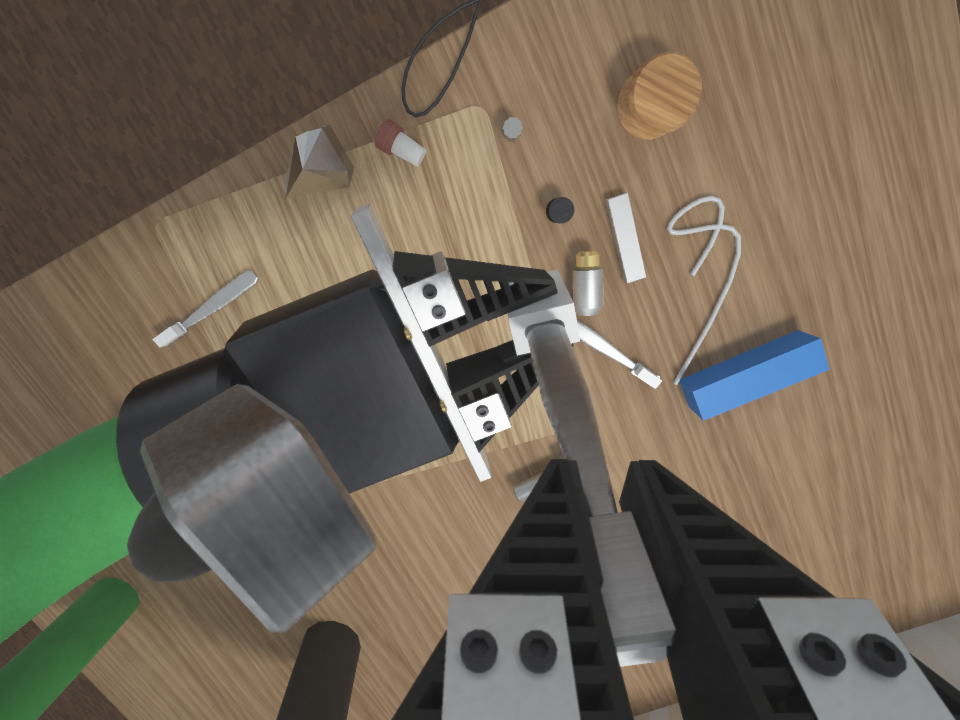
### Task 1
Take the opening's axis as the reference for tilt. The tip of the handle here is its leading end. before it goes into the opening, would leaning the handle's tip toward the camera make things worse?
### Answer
yes
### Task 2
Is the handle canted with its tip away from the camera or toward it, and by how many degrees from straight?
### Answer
Tip toward the camera, 5°
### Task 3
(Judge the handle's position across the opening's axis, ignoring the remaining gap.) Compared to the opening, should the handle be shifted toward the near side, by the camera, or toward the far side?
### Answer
Toward the far side, 1.7 mm.
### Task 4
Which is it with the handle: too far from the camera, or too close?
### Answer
Too close to the camera, 1.7 mm.
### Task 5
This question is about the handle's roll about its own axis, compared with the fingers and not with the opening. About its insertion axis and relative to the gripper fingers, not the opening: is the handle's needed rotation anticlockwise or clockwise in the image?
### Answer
clockwise
